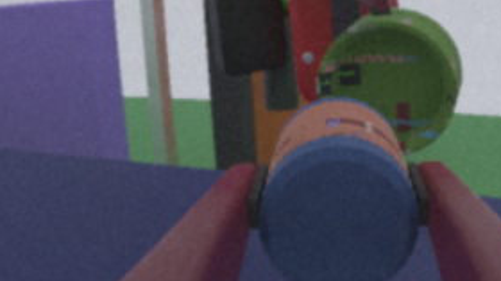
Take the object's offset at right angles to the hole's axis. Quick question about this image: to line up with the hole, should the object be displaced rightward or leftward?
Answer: It should be displaced rightward.
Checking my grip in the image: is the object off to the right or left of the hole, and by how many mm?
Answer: Left, 3 mm
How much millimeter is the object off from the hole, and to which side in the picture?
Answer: 3 mm to the left
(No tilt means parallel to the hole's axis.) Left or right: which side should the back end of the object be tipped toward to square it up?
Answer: Left
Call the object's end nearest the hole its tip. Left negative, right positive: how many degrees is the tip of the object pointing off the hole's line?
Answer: -14°
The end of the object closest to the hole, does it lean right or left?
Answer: It leans left.
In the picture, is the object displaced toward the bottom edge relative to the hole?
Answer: Yes
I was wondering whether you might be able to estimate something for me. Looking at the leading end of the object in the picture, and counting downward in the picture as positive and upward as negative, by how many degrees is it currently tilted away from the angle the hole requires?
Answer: +6°
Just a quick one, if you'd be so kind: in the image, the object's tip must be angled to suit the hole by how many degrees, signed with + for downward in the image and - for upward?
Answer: -6°
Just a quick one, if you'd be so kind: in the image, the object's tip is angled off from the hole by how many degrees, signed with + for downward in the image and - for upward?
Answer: +6°
